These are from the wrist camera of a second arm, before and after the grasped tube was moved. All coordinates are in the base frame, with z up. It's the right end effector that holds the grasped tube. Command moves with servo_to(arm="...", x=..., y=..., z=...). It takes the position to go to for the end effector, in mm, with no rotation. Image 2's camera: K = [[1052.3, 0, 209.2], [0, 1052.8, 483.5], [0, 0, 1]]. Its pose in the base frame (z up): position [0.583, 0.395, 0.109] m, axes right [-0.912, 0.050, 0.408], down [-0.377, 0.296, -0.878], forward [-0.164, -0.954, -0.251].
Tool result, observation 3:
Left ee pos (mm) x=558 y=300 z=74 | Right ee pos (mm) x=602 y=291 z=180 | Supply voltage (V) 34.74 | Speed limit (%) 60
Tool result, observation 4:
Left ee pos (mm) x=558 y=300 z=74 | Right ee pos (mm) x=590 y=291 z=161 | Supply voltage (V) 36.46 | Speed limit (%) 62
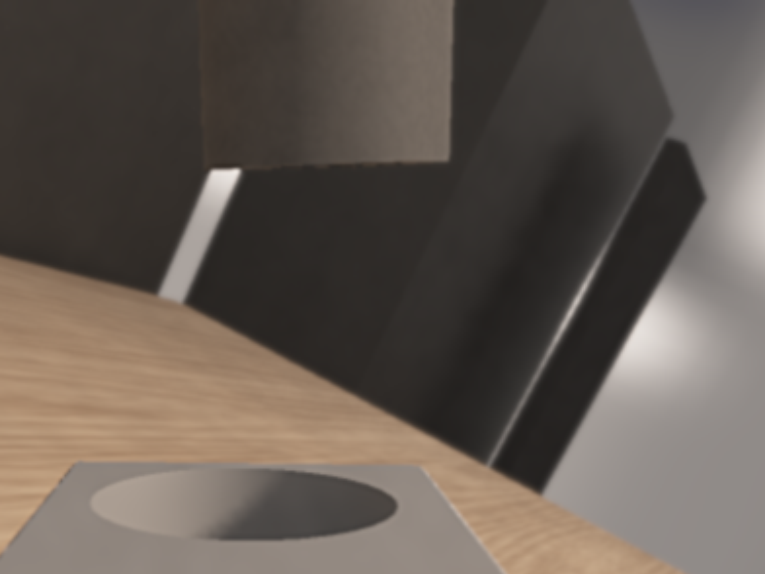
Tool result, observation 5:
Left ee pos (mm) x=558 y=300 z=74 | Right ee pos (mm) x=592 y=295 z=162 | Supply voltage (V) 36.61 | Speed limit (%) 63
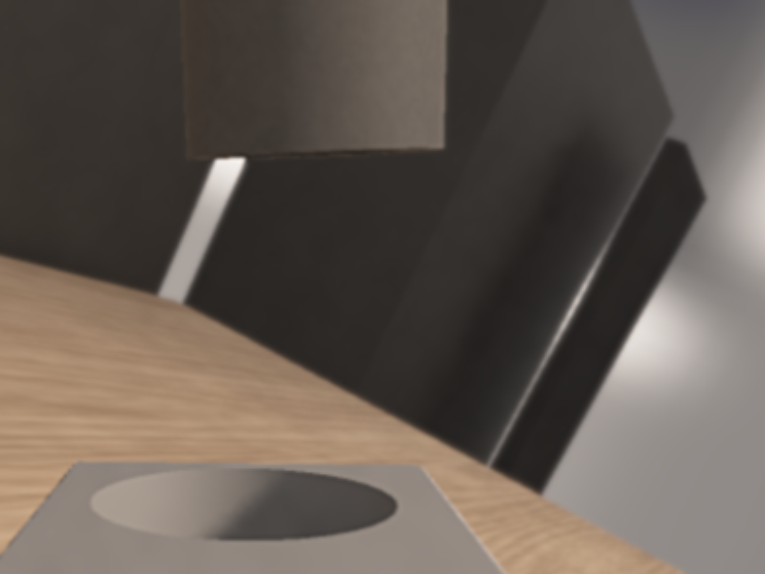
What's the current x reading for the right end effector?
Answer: 592 mm
